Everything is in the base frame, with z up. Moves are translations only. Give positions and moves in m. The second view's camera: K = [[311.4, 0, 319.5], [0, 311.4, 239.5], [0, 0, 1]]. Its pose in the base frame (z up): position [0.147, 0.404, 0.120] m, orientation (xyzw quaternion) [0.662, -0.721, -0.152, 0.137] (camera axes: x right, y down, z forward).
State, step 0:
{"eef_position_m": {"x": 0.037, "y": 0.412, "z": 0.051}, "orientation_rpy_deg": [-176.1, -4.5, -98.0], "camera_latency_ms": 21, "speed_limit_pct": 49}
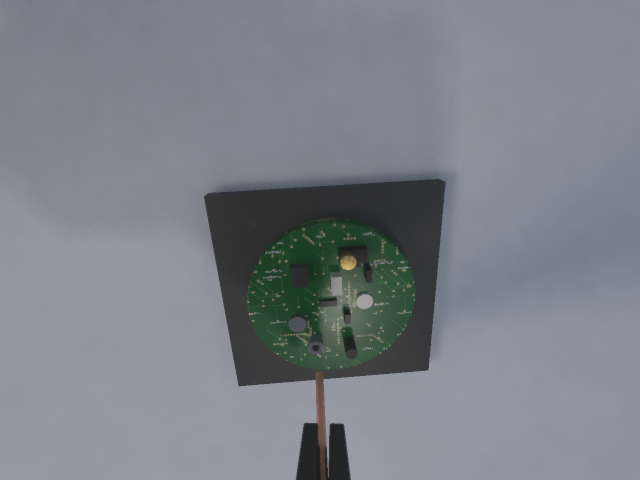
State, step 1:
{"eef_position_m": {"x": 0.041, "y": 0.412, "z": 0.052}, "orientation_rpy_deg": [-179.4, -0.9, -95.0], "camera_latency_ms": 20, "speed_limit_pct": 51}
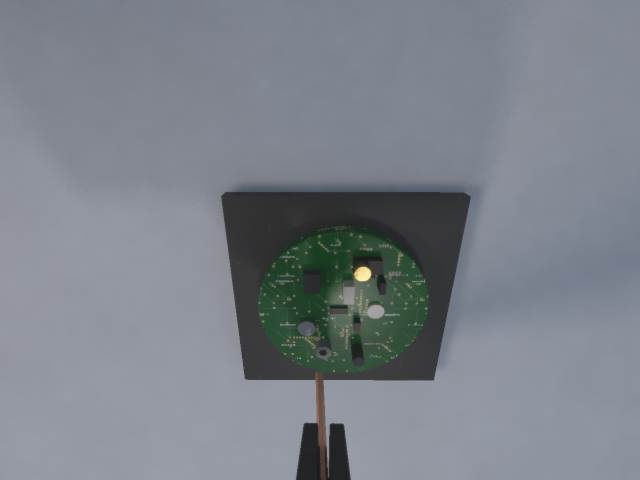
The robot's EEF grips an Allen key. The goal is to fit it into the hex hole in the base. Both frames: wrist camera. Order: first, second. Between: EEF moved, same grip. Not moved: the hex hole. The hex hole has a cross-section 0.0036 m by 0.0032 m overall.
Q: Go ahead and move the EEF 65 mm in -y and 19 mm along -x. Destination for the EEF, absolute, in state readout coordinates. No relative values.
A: {"x": 0.022, "y": 0.347, "z": 0.052}
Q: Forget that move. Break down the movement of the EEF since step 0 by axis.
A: {"x": 0.004, "y": 0.000, "z": 0.001}
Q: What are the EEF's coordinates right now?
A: {"x": 0.041, "y": 0.412, "z": 0.052}
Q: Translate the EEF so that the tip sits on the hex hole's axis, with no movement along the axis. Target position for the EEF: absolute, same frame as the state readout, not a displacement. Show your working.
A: Now at {"x": 0.041, "y": 0.412, "z": 0.052}
Move by {"x": 0.004, "y": -0.002, "z": 0.000}
x: 0.041 + 0.004 = 0.045
y: 0.412 - 0.002 = 0.410
z: 0.052 + 0.000 = 0.052
Final answer: {"x": 0.045, "y": 0.410, "z": 0.052}
